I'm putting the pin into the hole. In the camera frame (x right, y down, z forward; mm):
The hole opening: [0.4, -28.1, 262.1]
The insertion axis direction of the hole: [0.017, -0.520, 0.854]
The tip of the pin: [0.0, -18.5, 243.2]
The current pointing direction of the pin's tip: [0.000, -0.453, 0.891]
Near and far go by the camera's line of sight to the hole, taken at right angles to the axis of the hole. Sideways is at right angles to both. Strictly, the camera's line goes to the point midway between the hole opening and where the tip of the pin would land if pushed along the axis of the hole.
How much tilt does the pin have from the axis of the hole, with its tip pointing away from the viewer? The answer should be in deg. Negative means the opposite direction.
4.4
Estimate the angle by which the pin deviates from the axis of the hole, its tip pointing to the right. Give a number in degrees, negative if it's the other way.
-0.8
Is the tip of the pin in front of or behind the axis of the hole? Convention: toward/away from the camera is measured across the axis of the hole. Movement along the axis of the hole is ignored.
In front
